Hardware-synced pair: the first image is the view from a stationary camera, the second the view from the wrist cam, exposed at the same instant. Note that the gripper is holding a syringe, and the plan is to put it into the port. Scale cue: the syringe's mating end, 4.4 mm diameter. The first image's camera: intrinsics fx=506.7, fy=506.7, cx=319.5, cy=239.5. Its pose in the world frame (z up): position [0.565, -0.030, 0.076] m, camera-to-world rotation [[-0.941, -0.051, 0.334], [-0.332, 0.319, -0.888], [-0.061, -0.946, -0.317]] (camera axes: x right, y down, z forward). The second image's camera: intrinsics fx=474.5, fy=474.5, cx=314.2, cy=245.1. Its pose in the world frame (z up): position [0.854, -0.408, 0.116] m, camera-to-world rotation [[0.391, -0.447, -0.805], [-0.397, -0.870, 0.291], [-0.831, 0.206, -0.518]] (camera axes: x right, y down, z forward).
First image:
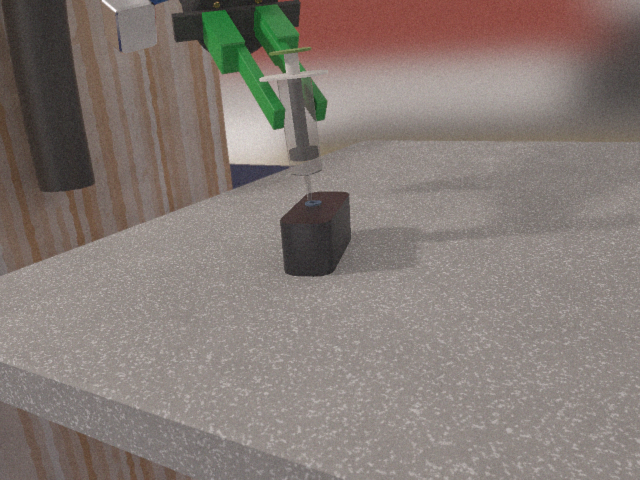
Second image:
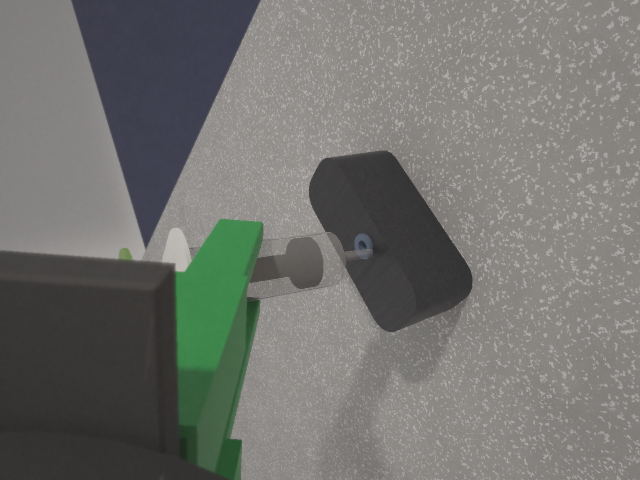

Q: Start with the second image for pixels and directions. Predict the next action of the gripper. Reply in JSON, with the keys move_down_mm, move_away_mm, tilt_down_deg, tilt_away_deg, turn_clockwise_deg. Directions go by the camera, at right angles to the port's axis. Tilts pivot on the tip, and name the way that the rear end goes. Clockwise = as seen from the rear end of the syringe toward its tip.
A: {"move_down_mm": -3.6, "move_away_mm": 5.5, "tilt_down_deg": 6, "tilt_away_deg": 0, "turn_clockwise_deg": 0}
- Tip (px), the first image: [310, 199]
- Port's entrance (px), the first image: [313, 202]
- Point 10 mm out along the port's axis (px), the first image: [312, 188]
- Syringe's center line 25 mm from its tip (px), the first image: [305, 165]
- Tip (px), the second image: [370, 252]
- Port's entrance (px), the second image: [362, 246]
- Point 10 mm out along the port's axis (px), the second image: [344, 251]
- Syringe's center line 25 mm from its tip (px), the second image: [322, 260]
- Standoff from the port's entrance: 0.6 mm
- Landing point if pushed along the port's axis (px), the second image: [371, 252]
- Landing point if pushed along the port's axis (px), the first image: [310, 200]
